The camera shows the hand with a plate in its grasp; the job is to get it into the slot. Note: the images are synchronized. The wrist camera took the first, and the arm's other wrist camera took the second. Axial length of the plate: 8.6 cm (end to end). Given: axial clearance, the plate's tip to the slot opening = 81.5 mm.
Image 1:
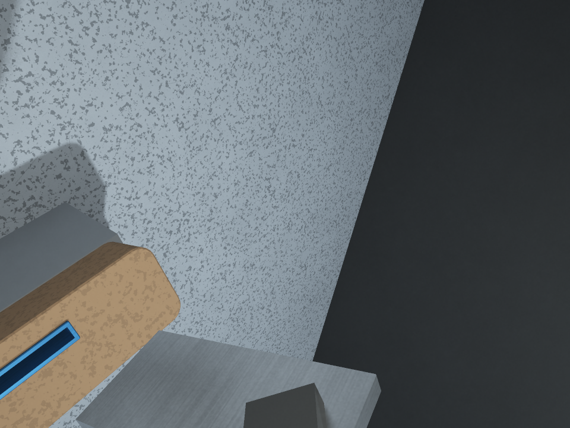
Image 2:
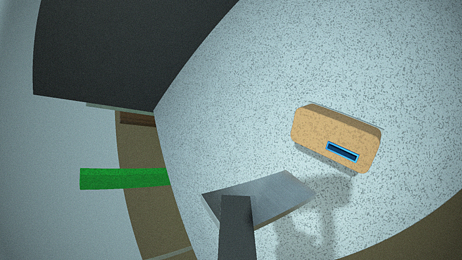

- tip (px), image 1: (124,377)
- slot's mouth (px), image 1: (32,361)
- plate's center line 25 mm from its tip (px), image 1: (175,392)
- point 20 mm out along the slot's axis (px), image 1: (45,373)
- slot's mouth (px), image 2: (341,152)
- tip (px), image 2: (299,183)
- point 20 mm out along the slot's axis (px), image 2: (337,158)
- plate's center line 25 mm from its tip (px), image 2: (280,192)
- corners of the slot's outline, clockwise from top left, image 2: (328,143), (357,156), (355,161), (327,148)
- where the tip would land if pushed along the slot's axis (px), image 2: (329,153)
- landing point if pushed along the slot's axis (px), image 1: (52,326)
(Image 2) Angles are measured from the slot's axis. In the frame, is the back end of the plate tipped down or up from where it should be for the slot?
up
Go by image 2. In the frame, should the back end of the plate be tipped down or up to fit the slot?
down
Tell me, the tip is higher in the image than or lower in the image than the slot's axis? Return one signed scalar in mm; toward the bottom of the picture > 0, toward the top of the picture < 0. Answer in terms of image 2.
6.5
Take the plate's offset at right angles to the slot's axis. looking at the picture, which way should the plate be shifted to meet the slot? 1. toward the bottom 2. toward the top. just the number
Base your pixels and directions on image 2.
2
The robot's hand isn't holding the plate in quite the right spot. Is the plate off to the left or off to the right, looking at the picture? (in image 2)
It's off to the left.
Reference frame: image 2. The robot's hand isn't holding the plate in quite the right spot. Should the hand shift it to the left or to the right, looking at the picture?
It should shift it to the right.
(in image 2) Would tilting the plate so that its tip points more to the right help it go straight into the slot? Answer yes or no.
no
